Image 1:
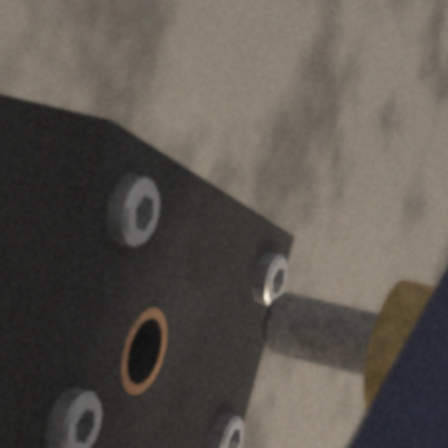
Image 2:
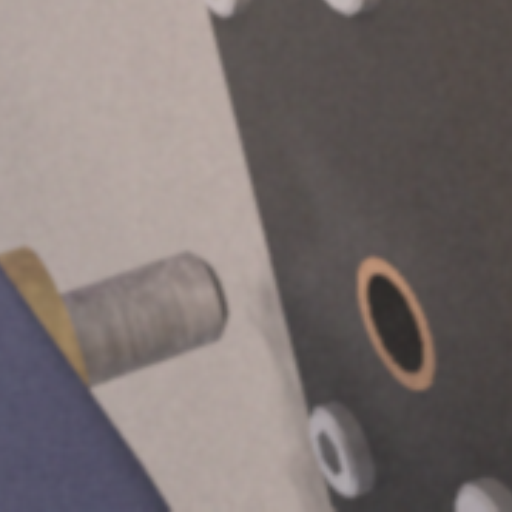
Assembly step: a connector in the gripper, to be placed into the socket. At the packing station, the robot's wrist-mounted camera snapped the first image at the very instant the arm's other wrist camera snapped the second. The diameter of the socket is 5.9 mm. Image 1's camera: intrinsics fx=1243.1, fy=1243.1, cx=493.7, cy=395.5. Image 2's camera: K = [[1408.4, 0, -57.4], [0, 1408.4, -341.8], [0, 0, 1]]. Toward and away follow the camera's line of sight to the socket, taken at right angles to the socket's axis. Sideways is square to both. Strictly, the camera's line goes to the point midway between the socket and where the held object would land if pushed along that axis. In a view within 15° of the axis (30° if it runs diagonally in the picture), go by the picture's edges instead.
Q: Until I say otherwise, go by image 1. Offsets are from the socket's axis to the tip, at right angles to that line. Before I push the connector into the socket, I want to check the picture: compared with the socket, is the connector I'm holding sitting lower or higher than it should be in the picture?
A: higher
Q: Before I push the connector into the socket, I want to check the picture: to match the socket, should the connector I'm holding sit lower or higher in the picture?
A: lower
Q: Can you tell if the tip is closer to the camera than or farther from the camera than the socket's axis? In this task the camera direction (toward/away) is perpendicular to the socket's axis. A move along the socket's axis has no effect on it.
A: farther
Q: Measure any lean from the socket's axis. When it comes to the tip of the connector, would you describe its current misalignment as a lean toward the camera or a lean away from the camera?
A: Away
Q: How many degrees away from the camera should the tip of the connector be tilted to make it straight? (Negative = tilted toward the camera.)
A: -2°
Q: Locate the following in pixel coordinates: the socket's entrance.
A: [144, 351]
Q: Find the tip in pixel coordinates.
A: [272, 320]
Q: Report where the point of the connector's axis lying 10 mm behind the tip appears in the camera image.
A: [379, 346]
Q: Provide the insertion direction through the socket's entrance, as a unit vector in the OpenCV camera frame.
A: [-0.95, -0.25, 0.17]
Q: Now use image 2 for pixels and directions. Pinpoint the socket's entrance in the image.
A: [394, 322]
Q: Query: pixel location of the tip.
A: [213, 291]
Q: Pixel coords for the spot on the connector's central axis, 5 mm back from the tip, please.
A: [142, 316]
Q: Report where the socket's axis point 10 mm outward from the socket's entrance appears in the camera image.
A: [250, 371]
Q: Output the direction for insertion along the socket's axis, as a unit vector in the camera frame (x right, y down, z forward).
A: [0.95, -0.15, 0.29]
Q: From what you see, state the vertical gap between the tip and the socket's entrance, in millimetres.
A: 9.0
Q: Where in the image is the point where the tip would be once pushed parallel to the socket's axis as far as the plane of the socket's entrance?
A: [335, 252]
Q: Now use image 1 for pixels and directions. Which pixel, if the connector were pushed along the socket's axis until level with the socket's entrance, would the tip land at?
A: [177, 296]
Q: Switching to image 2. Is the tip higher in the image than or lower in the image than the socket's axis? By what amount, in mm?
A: 4.8 mm higher
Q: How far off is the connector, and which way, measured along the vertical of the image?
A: 4.8 mm toward the top
